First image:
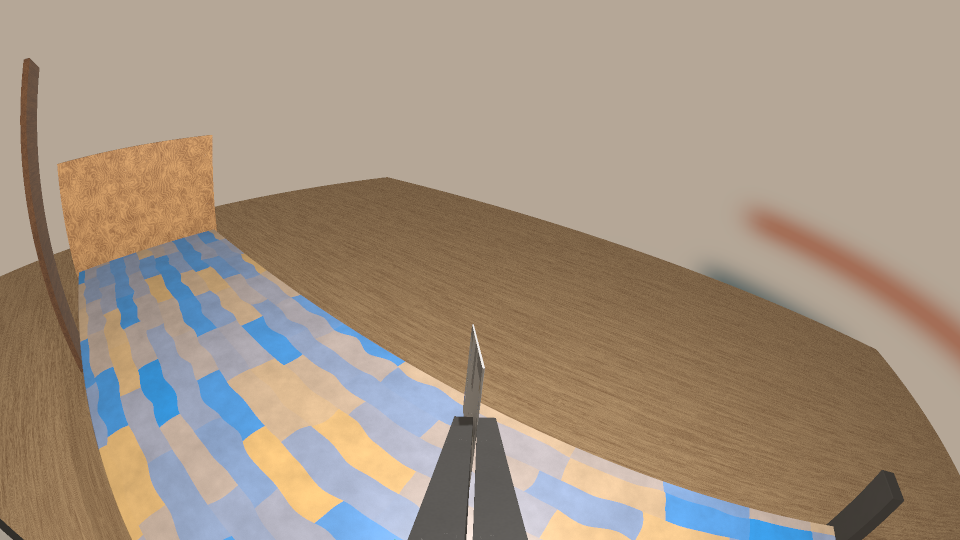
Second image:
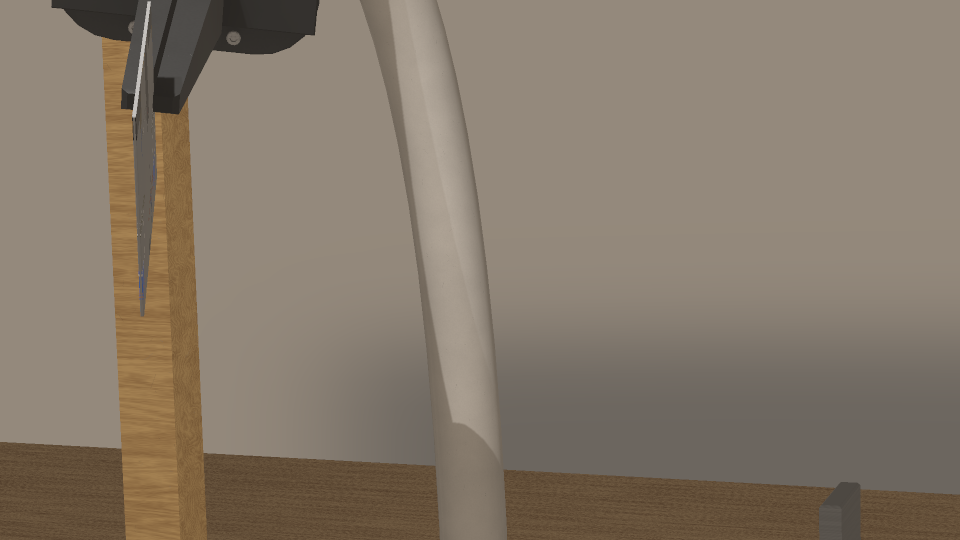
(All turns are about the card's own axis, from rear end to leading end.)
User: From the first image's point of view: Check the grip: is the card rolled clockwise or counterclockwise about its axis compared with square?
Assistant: clockwise
